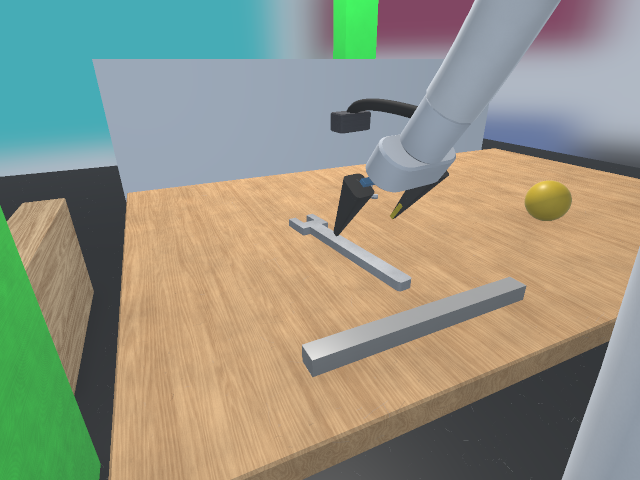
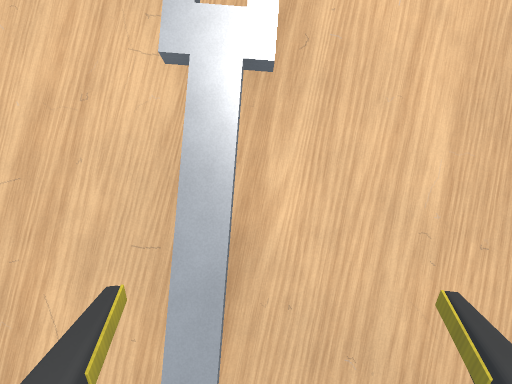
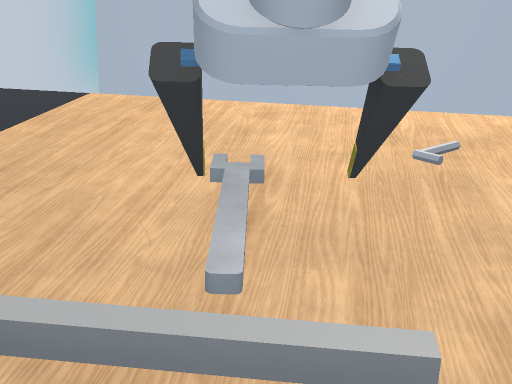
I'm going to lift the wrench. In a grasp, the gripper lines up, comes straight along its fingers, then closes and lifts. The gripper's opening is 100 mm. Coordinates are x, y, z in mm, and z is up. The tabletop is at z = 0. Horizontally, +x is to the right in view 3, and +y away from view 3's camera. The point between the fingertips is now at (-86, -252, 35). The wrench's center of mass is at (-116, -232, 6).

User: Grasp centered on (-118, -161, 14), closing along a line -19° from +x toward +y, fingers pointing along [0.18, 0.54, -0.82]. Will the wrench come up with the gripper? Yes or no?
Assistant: No
